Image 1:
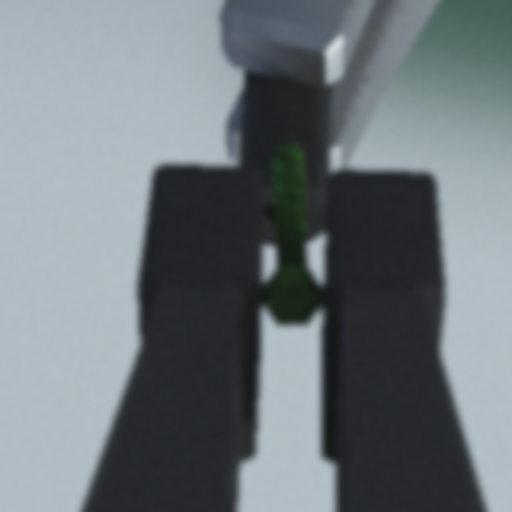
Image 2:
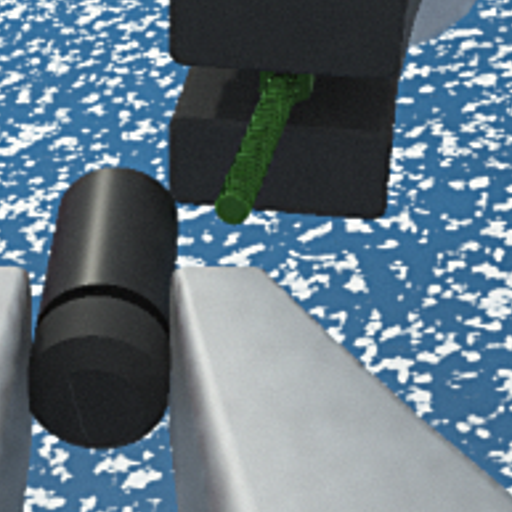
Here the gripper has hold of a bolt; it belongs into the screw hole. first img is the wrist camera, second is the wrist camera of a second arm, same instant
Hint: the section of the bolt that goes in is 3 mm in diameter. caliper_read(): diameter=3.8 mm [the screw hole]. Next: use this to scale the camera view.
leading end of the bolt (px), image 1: (288, 155)
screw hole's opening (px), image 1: (283, 217)
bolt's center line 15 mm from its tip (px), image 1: (291, 239)
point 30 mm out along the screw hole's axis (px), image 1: (275, 452)
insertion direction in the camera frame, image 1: [-0.04, -0.72, 0.70]
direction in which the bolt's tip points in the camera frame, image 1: [-0.09, -0.56, 0.83]
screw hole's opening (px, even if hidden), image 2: (118, 217)
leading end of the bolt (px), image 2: (231, 210)
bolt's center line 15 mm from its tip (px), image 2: (268, 121)
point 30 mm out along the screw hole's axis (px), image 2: (139, 57)
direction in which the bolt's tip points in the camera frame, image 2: [-0.28, 0.54, -0.79]
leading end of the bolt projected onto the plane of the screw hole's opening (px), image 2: (231, 215)
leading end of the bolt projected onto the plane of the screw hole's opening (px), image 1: (289, 151)
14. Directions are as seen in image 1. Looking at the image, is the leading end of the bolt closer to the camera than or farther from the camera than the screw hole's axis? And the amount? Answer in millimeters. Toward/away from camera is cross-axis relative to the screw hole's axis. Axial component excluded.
9 mm closer
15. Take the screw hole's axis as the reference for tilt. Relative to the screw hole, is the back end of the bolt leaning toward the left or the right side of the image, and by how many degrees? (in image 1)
Toward the right side, 2 degrees
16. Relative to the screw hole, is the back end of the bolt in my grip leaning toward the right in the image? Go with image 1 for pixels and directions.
Yes
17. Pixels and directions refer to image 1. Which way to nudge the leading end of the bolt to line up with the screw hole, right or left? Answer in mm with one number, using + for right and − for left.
0
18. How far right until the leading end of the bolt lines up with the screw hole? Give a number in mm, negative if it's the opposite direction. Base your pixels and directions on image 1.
0
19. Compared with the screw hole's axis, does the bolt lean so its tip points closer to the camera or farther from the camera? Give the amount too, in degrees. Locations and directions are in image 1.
12° farther
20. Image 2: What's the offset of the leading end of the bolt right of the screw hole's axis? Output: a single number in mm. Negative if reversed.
9
